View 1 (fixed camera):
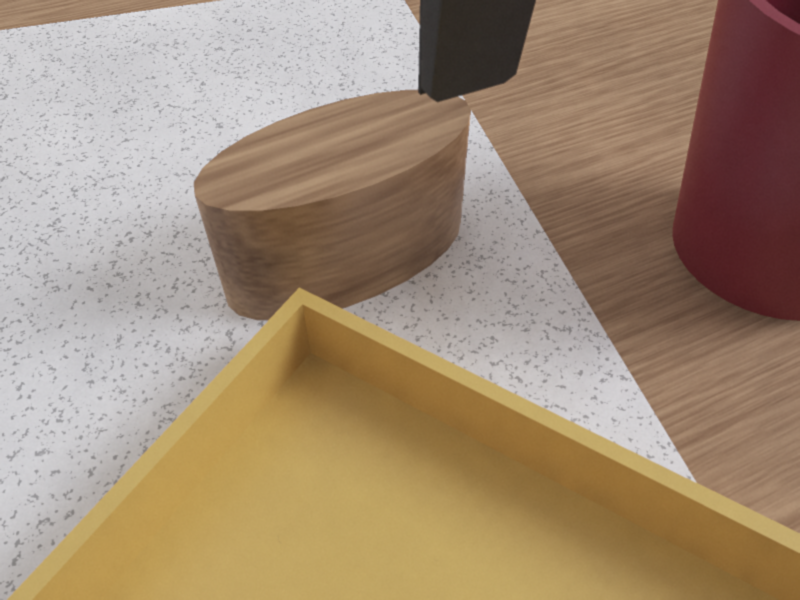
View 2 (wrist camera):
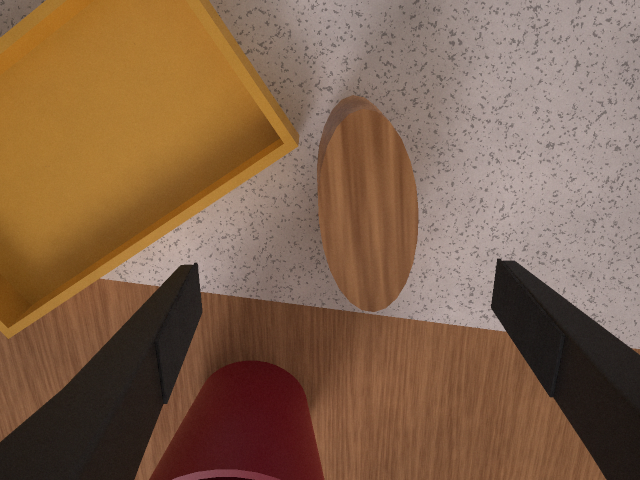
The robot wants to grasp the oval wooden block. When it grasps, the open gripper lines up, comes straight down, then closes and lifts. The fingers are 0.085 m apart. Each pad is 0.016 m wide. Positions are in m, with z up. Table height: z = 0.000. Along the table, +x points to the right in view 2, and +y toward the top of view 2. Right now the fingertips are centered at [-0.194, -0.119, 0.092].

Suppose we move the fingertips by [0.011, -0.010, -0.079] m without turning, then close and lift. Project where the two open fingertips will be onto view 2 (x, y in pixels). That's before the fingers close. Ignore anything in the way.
[262, 226] and [456, 224]

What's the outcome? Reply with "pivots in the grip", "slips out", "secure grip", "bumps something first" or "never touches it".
secure grip

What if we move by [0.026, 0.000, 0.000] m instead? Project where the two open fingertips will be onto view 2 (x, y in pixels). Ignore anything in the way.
[289, 286] and [581, 282]

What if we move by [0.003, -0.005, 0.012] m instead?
[205, 323] and [516, 319]

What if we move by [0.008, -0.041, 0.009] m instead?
[231, 422] and [511, 417]

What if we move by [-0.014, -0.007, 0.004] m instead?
[148, 316] and [445, 312]

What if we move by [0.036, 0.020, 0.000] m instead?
[326, 223] and [632, 219]

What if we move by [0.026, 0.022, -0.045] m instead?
[293, 175] and [532, 172]

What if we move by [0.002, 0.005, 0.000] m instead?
[204, 272] and [501, 268]
